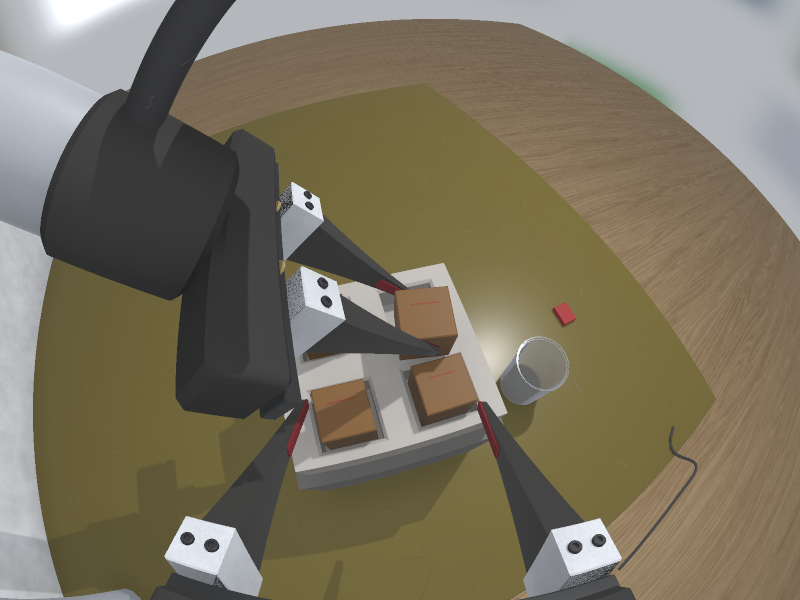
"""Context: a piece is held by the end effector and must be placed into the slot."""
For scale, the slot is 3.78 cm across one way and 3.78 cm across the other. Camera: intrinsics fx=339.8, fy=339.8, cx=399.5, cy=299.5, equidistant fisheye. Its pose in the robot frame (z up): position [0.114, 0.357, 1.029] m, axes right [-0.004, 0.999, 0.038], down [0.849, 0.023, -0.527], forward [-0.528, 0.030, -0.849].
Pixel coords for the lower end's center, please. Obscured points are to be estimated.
[420, 335]
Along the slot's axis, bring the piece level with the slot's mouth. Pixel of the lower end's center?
[420, 337]
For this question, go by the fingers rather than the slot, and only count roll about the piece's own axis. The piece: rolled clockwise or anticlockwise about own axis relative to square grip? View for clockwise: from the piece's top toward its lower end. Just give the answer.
Clockwise
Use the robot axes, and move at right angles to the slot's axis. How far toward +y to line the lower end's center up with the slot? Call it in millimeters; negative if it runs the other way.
-5
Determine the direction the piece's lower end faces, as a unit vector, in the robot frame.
[-0.07, 0.01, -1.00]
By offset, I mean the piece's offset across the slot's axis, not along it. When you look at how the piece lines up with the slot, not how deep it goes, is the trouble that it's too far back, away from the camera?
No
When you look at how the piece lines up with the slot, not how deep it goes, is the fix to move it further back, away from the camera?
Yes
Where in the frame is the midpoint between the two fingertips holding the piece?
[426, 325]
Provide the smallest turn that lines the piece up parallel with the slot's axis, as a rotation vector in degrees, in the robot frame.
[-1, -4, 0]
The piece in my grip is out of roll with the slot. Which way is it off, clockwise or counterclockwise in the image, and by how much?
Clockwise, by 9°.
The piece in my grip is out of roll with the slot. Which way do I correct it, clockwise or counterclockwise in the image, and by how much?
Counterclockwise, by 9°.
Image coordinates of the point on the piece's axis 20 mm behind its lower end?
[423, 322]
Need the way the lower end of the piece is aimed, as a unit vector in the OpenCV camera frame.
[-0.03, 0.47, 0.88]
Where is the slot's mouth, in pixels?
[412, 308]
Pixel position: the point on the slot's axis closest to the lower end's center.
[412, 306]
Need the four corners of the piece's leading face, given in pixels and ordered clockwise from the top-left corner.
[395, 316], [439, 312], [447, 354], [400, 359]
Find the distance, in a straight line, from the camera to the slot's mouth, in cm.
23.3 cm
